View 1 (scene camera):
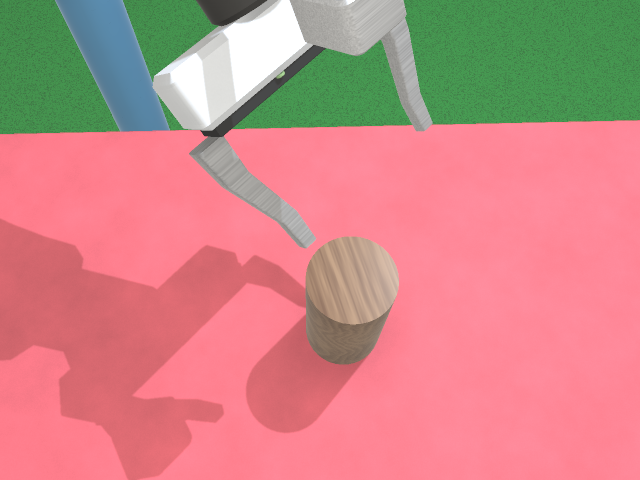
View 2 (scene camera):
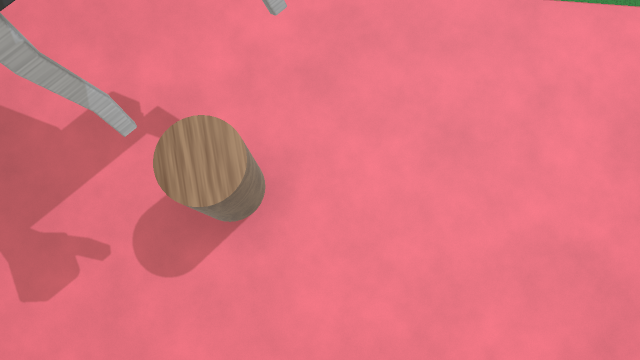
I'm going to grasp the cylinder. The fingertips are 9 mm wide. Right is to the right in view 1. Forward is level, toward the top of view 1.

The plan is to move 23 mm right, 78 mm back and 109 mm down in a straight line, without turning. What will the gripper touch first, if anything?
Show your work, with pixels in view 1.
Path of the gripper's tip: (368, 182) to (390, 354)
Height above the table: 164 mm to 54 mm
After 57 mm, a finger hits the cylinder at (324, 314).
Answer: The cylinder
